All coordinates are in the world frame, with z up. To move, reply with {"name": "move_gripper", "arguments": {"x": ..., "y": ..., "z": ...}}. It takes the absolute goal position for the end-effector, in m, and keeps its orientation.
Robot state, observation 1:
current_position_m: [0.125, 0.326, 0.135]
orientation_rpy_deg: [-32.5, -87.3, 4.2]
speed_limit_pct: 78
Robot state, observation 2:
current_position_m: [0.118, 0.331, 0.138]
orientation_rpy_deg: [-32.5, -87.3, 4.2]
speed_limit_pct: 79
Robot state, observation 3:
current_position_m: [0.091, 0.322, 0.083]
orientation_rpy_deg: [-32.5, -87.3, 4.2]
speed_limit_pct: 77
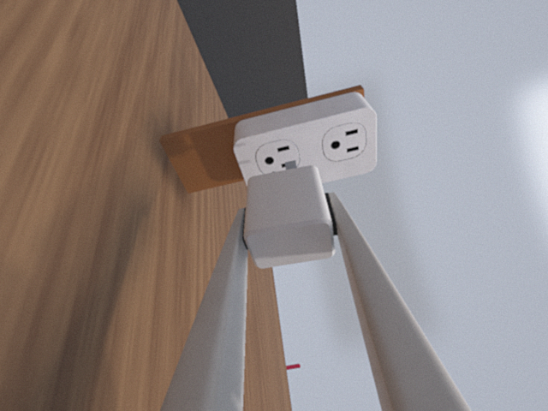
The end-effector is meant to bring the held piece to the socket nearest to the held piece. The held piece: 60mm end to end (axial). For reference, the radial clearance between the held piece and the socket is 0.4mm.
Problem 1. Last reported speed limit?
77%
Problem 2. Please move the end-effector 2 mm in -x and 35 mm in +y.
{"name": "move_gripper", "arguments": {"x": 0.089, "y": 0.357, "z": 0.083}}
